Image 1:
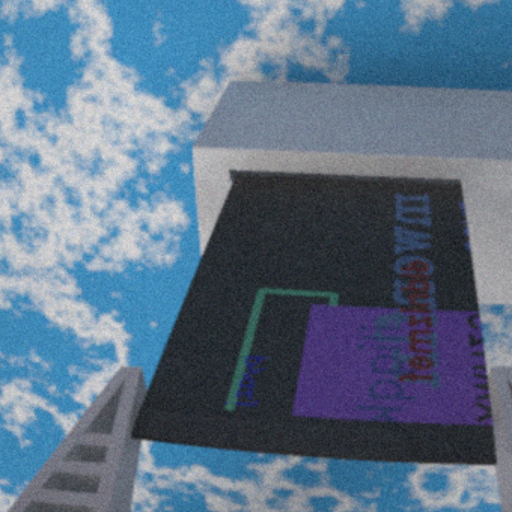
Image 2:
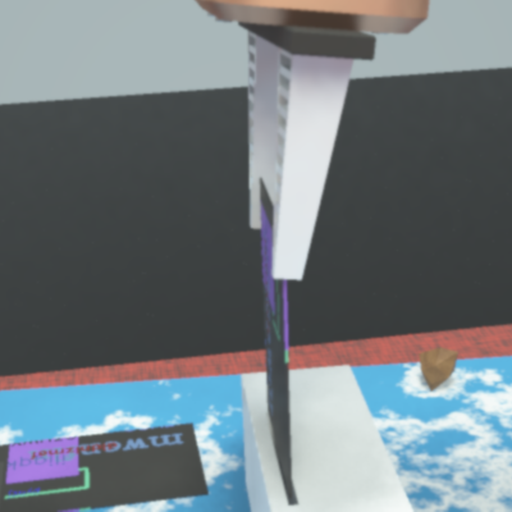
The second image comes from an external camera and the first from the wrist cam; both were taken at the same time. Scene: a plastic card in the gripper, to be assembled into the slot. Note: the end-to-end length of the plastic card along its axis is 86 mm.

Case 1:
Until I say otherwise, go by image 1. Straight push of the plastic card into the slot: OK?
Yes. It's lined up and straight, so guide it straight in.
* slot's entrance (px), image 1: x=345, y=180
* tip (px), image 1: x=347, y=181
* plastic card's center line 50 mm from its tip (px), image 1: x=330, y=308
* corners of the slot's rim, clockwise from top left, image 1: x=229, y=169, x=463, y=179, x=462, y=191, x=229, y=181
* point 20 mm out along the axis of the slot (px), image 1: x=339, y=223
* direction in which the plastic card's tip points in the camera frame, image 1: [0.10, -0.44, 0.89]
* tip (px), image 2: x=279, y=451
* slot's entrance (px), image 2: x=280, y=455
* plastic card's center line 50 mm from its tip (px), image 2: x=274, y=311
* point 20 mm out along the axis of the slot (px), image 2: x=279, y=400
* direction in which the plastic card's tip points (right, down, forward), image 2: [0.04, 0.96, 0.27]
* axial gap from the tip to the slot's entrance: 1.1 mm
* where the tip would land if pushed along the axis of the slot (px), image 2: x=279, y=454
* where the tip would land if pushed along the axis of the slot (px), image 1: x=348, y=179
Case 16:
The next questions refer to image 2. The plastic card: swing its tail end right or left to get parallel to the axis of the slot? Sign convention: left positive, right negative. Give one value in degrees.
0
